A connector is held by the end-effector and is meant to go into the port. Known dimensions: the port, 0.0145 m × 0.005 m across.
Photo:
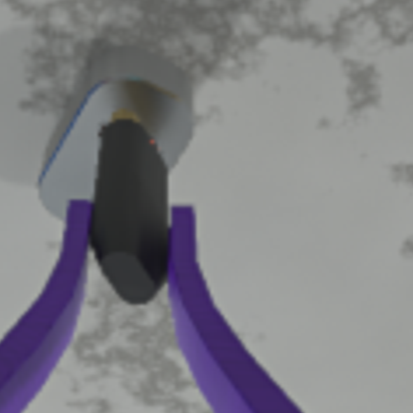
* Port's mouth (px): (130, 140)
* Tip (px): (135, 132)
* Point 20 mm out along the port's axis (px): (127, 189)
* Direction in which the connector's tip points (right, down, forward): [0.02, -0.39, 0.92]
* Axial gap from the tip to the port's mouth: 2.4 mm
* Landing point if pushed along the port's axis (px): (135, 127)
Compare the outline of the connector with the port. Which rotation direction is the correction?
Counterclockwise
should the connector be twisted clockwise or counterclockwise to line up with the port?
counterclockwise
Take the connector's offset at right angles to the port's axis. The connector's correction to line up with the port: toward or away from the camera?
Away
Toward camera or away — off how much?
3.5 mm toward the camera.
